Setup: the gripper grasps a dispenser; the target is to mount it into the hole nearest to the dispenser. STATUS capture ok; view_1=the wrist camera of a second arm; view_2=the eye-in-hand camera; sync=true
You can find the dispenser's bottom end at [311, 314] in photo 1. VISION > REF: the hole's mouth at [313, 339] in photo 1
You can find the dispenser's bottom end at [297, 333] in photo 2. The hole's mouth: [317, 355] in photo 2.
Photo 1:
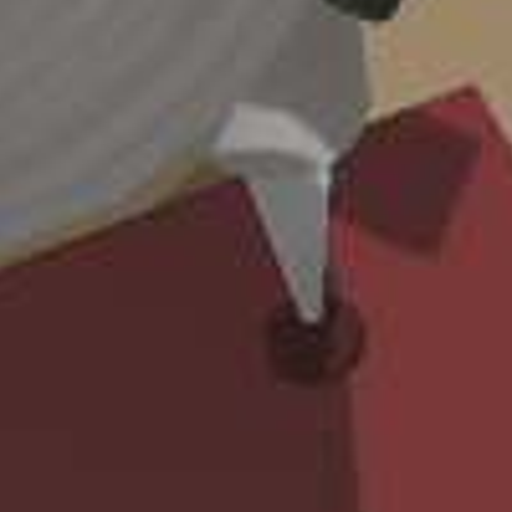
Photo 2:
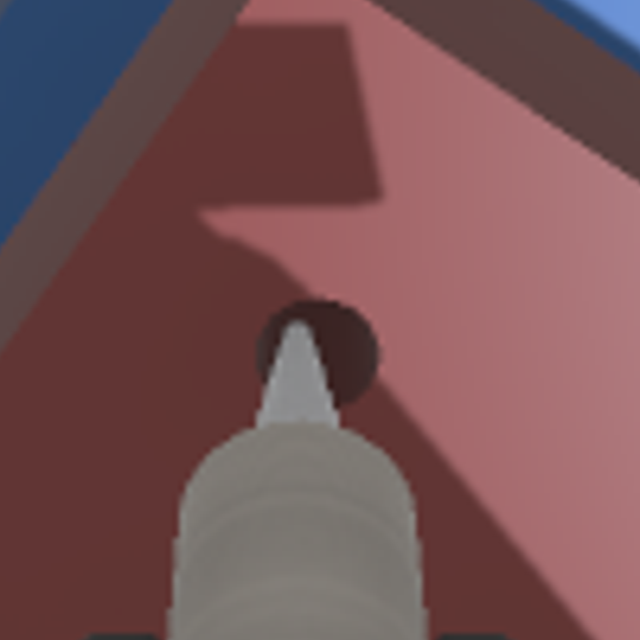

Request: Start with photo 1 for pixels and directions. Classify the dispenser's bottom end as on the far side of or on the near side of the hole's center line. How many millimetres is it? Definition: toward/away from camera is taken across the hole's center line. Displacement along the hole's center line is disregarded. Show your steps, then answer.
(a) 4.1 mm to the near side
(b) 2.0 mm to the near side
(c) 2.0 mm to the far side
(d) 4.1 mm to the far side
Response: Photo 1: tip at [311, 314], hole at [313, 339]
Photo 2: tip at [297, 333], hole at [317, 355]
Let g be the gap along the axis, d the offset away from photo 1's camera, and s the offset to the right in photo 1
s ≈ 0.1 mm
In photo 1 it looks 1.7 mm out along the axis: 0.56 g + 0.83 d = 1.7
In photo 2 it looks -1.4 mm out along the axis: 0.41 g - 0.71 d - 0.57 s = -1.4
Solving: g = 0.1 mm, d = 2.0 mm
=> c

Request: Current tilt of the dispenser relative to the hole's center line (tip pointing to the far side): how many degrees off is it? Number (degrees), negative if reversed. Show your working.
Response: Tip at [311, 314]
20 mm back along its center line: [283, 137]
If it were straight, that would be at [284, 136]
The difference has a component of 1.2 px to the near side
At about 12.4 px/mm, that's 1.2 / 12.4 = 0.1 mm
Its rear end leans asin(0.1 / 20) = 0° that way
=> 0
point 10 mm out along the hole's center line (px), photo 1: [301, 254]
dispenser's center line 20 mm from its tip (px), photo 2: [297, 493]
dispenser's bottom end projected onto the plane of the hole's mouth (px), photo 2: [297, 331]
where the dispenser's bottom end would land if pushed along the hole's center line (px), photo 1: [311, 315]
